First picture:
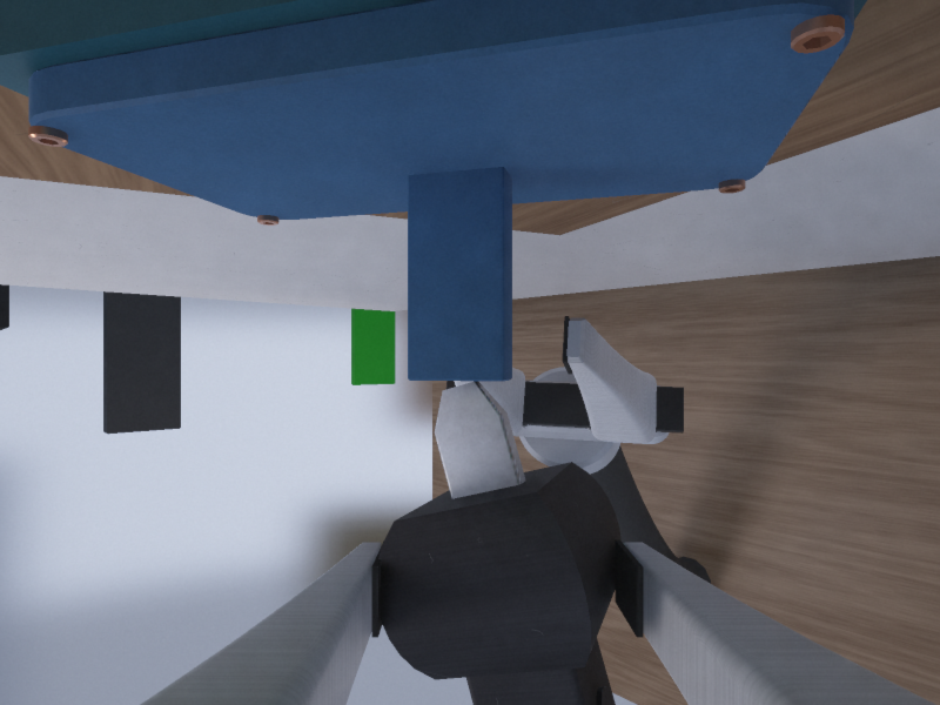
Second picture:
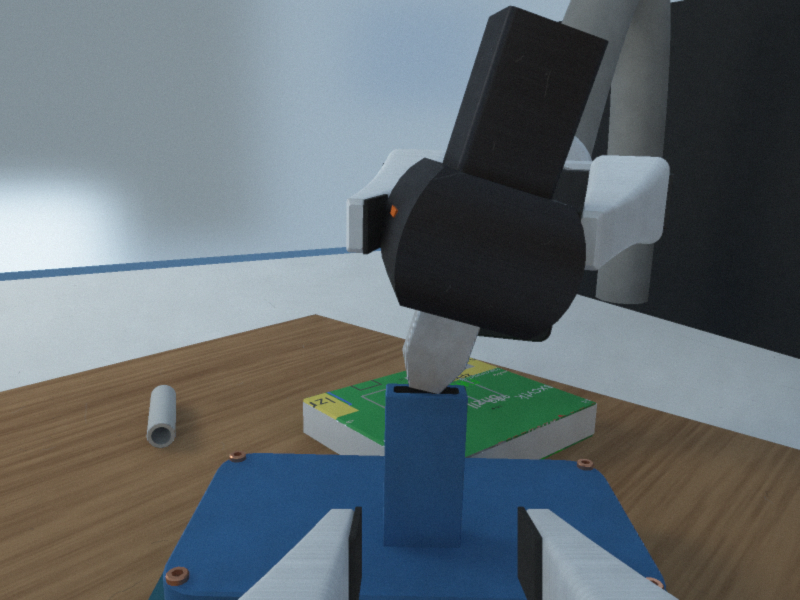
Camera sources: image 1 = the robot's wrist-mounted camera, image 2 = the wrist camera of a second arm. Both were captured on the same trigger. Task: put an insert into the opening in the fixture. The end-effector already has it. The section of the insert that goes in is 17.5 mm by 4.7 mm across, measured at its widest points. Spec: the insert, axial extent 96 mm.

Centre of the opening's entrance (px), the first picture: (460, 380)
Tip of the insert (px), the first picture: (460, 385)
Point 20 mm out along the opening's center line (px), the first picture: (460, 468)
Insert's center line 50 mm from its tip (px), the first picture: (518, 601)
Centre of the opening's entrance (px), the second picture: (426, 390)
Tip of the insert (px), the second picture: (423, 388)
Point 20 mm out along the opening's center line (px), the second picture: (428, 320)
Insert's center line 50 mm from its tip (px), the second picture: (484, 212)
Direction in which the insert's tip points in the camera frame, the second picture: [-0.30, 0.93, 0.23]
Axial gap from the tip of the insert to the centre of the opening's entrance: 1 mm
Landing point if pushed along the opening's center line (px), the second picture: (423, 393)
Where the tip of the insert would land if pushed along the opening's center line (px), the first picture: (460, 379)
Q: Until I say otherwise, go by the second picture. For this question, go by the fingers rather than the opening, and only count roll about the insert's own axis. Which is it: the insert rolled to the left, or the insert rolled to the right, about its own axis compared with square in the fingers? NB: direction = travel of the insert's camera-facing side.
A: Right
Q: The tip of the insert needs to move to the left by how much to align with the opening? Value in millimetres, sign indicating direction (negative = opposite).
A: -1
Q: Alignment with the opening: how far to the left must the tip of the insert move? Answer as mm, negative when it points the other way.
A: -1
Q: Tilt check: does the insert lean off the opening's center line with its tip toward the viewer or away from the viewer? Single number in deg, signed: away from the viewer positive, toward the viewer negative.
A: -1
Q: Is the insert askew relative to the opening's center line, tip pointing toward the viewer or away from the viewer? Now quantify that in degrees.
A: Toward, 1°
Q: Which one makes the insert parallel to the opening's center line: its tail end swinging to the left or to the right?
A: Left
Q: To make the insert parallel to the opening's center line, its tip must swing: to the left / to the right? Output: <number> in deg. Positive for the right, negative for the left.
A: 16
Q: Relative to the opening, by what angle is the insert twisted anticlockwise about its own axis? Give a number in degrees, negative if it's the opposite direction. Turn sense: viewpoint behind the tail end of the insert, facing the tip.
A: 7
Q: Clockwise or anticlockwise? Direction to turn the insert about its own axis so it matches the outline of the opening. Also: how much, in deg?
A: Clockwise, 7°
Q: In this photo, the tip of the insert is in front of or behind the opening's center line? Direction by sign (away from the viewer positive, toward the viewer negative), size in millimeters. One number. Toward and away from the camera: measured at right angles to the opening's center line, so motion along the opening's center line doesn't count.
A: -3
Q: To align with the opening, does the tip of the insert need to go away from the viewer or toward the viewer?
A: Away
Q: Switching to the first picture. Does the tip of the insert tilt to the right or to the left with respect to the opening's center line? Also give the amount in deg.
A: Left, 15°
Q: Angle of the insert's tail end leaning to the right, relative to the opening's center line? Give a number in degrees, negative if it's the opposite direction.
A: 15
